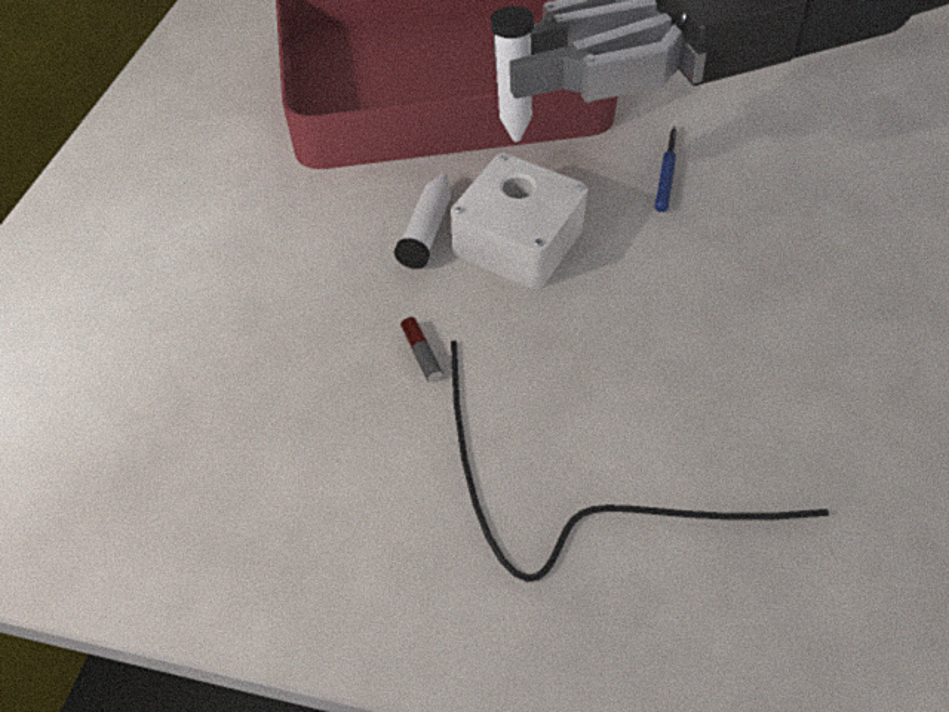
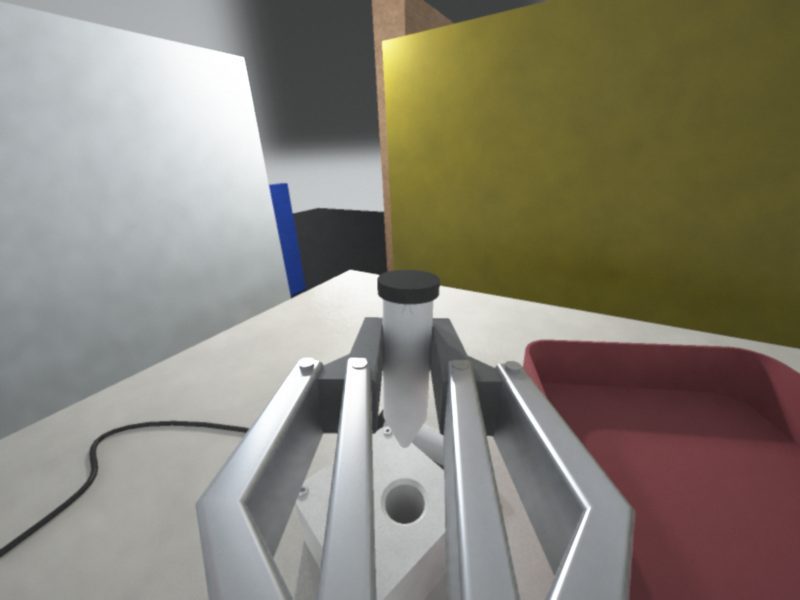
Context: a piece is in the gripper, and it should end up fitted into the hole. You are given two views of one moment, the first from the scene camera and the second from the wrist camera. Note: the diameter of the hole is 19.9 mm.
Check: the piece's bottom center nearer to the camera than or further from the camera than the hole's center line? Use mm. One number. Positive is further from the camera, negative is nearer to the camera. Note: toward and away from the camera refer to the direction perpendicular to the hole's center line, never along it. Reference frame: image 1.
0
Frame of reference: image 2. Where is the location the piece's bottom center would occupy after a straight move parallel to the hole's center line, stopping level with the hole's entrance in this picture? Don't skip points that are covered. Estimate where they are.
(406, 496)
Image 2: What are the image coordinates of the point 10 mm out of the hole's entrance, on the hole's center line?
(404, 486)
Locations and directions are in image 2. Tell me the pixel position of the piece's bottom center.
(404, 443)
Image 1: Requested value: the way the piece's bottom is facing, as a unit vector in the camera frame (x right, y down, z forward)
[0.07, 0.61, 0.79]
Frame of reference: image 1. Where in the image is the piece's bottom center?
(516, 139)
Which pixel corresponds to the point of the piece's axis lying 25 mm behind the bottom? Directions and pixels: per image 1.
(515, 103)
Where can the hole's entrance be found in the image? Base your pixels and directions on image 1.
(518, 185)
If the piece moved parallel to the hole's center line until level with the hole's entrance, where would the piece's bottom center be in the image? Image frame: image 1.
(514, 185)
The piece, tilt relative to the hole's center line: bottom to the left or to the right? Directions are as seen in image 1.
Right
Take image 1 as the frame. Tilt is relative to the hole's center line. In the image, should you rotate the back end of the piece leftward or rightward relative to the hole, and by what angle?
Rightward, 4°
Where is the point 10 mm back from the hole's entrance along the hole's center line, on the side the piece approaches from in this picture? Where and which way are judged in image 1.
(518, 173)
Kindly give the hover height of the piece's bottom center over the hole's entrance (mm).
37 mm
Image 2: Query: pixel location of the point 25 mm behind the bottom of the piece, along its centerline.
(405, 398)
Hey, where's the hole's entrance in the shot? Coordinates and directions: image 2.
(404, 500)
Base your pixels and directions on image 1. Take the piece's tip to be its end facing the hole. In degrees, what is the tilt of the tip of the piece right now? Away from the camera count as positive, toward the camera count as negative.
-2°
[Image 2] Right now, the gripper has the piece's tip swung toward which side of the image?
Left
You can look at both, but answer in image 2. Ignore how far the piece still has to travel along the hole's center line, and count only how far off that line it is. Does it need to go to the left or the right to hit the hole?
left
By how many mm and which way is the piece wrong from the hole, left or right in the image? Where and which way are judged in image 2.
1 mm right
